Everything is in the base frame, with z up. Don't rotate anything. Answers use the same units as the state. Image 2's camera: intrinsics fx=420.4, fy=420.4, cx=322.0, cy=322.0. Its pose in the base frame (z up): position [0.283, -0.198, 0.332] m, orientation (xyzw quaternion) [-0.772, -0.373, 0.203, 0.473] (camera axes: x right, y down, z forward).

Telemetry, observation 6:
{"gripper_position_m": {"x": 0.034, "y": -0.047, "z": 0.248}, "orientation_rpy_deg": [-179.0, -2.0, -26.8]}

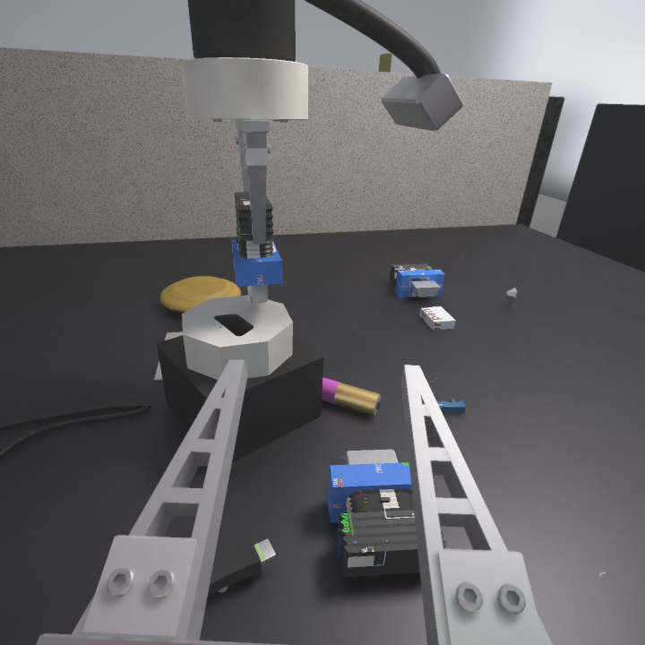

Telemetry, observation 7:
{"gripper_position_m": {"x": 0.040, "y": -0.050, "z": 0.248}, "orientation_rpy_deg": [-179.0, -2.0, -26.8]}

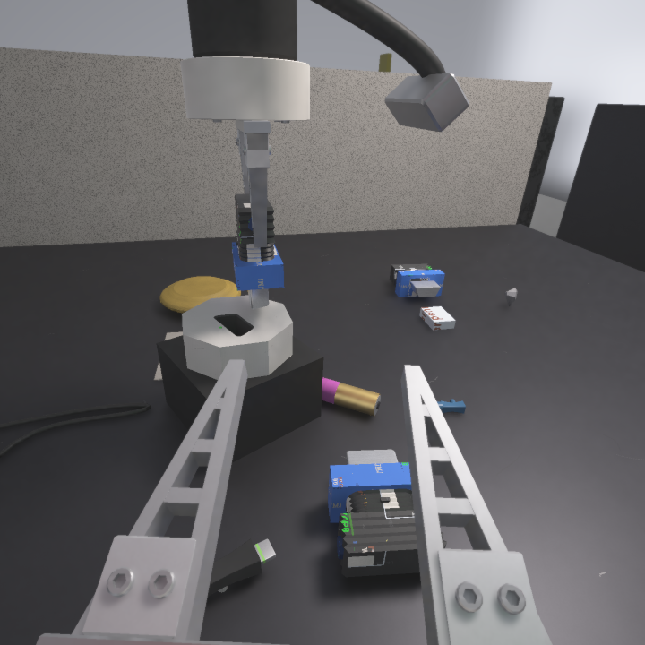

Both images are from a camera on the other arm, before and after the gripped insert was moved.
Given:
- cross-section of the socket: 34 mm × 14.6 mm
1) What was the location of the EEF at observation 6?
{"x": 0.034, "y": -0.047, "z": 0.248}
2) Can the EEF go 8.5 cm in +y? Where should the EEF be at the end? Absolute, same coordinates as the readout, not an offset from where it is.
{"x": 0.040, "y": 0.035, "z": 0.248}
